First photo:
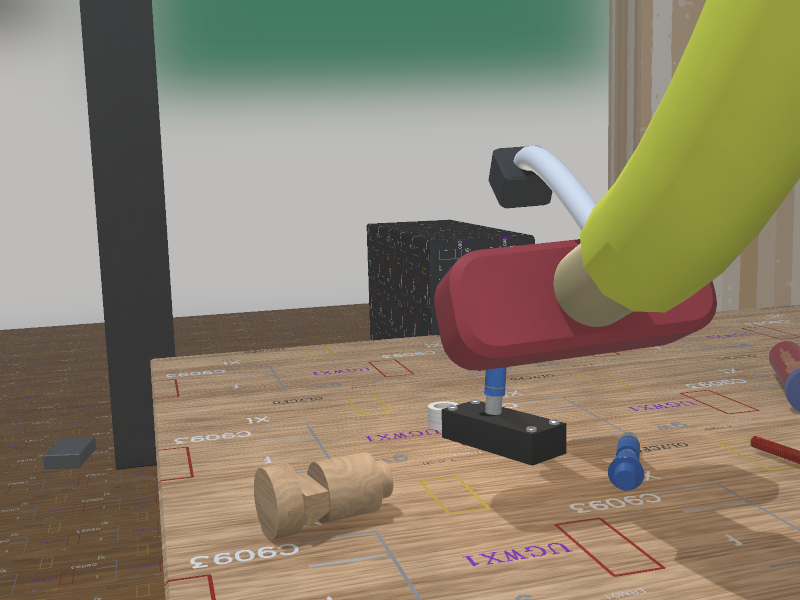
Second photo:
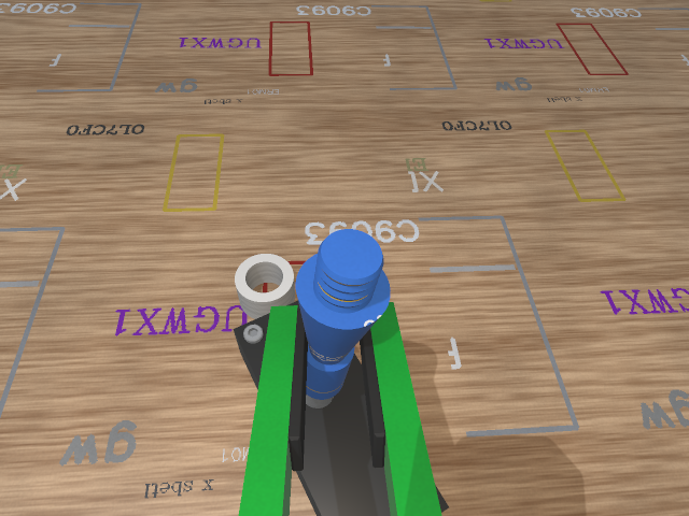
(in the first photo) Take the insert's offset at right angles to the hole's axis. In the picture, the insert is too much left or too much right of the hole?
Too much right
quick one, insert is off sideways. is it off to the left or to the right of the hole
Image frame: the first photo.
to the right
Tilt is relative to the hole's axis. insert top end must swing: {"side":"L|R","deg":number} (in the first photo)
{"side":"L","deg":4}
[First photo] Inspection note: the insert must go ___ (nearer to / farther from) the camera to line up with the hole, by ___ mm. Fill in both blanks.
Farther from, 2 mm
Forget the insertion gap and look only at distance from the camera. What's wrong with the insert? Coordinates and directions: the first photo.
Too close to the camera.
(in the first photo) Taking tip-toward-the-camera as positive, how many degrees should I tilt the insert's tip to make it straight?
-2 degrees
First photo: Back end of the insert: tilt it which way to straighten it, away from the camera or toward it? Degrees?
Toward the camera, 2°
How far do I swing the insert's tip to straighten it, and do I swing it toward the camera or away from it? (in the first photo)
2°, away from the camera
